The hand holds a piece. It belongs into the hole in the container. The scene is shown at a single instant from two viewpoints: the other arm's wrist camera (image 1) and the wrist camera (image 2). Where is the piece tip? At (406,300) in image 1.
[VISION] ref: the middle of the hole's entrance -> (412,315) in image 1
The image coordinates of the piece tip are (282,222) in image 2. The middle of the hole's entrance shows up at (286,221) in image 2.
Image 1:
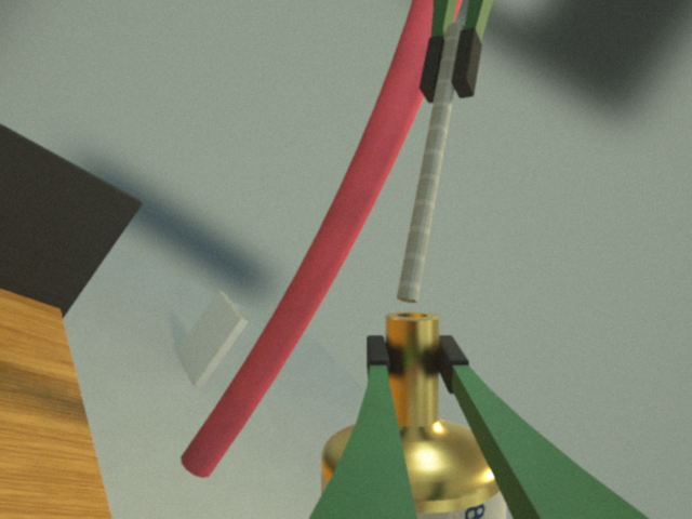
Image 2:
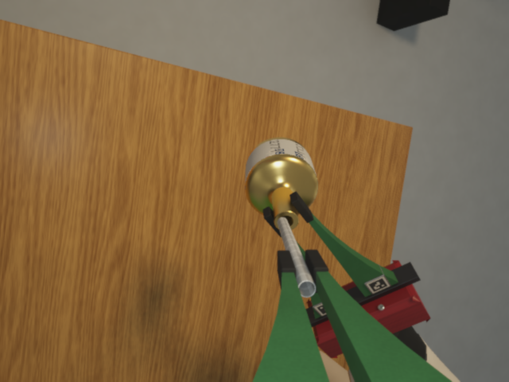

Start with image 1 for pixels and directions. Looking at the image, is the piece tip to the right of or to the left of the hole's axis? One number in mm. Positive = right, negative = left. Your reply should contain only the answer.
-1.7
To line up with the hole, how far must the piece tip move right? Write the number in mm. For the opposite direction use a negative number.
1.7
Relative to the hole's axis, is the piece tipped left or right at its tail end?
right
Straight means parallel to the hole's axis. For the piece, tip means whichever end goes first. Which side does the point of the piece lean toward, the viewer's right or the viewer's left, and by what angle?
The viewer's left, 10°
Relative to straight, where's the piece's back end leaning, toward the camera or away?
It's leaning away from the camera.
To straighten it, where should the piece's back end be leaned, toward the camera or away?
It should be leaned toward the camera.
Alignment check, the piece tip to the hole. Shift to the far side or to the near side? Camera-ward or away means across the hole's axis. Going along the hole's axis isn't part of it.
near side
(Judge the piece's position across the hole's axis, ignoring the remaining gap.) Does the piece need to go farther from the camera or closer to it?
Closer to the camera, by 3.6 mm.
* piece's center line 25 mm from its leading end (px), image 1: (420,225)
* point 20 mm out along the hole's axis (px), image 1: (412,248)
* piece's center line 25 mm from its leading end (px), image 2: (286,232)
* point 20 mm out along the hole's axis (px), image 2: (289,240)
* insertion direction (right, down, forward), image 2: [-0.02, -0.51, 0.86]
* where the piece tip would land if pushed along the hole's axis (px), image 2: (281,218)
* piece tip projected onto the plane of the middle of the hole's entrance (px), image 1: (406,313)
